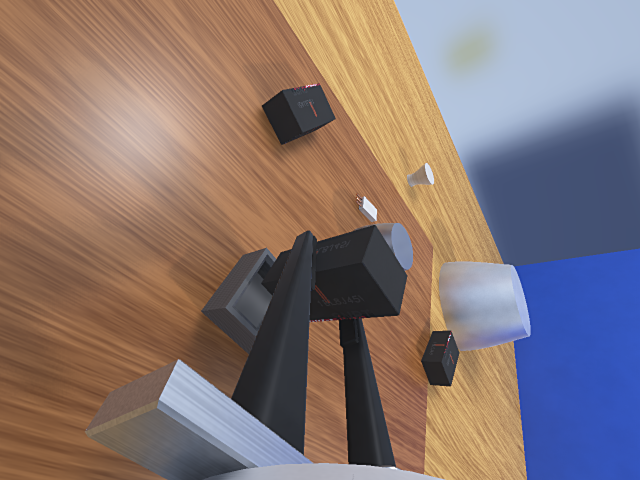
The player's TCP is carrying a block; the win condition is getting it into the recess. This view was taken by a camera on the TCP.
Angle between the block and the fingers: 67°
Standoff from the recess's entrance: 7.8 mm
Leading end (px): x=288, y=287
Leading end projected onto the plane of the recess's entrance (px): x=276, y=289
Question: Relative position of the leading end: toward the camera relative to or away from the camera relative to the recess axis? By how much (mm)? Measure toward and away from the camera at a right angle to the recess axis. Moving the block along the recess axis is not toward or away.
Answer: Away, 0.6 mm
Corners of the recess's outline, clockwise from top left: x=268, y=259, x=309, y=307, x=287, y=354, x=237, y=306
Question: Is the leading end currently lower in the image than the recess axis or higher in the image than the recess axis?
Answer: Higher
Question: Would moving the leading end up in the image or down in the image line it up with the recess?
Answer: Down
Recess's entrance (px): x=277, y=306
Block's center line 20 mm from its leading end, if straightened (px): x=325, y=280
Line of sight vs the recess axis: 43°
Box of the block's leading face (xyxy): [260, 252, 312, 323]
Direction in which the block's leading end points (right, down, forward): [-0.75, 0.22, 0.62]
